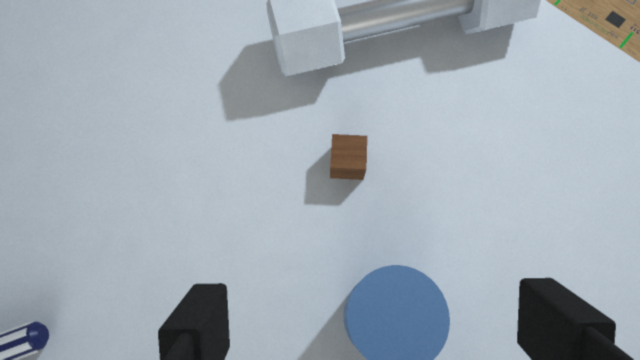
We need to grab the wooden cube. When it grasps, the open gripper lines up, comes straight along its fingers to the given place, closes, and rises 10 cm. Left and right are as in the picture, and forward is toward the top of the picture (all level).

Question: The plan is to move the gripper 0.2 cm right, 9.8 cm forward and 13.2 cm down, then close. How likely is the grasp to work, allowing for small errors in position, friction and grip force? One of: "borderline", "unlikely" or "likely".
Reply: borderline

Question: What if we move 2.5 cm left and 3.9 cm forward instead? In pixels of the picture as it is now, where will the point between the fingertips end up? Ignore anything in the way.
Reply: [293, 191]

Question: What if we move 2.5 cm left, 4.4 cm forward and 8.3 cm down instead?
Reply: [305, 224]

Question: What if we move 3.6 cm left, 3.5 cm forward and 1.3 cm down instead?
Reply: [265, 210]
